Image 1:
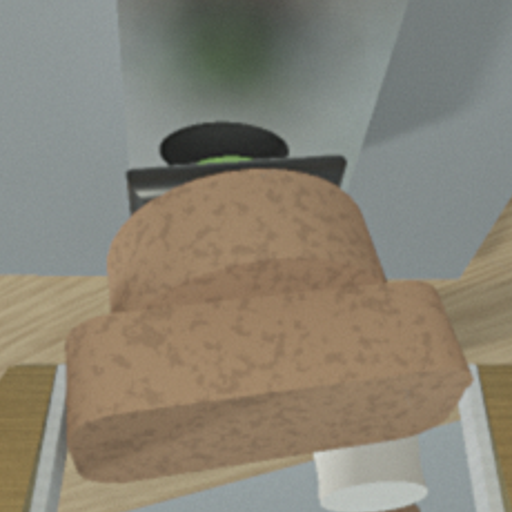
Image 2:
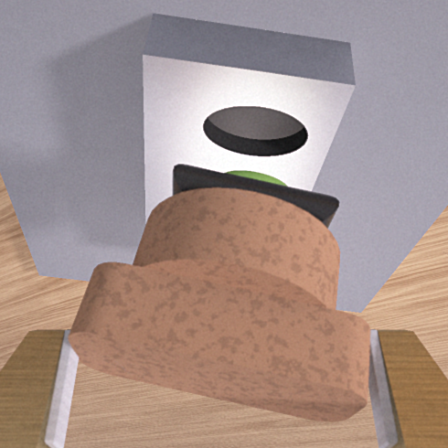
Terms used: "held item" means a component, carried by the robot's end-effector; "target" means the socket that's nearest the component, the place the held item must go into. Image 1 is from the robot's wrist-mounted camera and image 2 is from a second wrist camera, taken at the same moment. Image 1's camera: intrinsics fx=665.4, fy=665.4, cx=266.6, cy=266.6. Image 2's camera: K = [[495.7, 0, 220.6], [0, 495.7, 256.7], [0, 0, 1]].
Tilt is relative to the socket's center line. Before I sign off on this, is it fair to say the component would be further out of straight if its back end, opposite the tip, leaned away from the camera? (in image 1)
No
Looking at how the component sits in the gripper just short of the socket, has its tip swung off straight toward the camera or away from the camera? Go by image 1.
Its tip has swung 2° away from the camera.
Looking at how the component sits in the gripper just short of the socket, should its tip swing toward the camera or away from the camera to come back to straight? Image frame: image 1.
Its tip should swing 2° toward the camera.
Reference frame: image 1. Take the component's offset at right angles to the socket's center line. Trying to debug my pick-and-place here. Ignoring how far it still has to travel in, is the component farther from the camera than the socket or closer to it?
Closer
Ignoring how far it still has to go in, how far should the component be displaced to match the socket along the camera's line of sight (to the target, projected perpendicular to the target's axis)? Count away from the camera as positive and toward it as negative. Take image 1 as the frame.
+6 mm
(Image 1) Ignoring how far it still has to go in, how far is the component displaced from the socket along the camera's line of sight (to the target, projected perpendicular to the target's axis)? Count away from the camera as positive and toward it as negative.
-6 mm
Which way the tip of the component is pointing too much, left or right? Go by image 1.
It points too much to the left.
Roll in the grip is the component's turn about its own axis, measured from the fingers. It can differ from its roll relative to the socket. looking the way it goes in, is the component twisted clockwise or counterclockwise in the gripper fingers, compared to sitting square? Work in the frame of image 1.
clockwise
